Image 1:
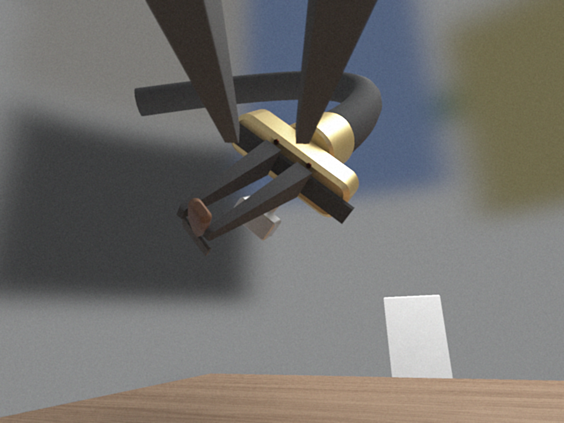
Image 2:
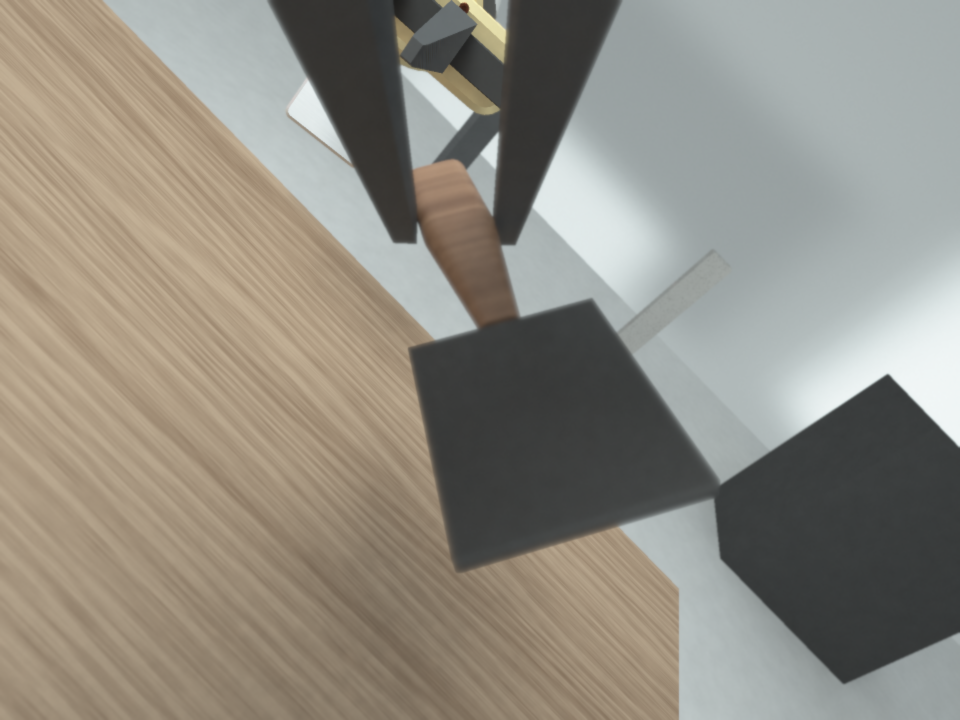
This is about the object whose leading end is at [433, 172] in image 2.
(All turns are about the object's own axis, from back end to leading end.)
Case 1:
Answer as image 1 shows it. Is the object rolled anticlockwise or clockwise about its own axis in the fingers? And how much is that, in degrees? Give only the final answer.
clockwise, 11°
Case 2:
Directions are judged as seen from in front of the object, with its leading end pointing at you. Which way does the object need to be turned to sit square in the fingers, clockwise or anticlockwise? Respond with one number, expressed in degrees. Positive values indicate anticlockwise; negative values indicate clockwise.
11
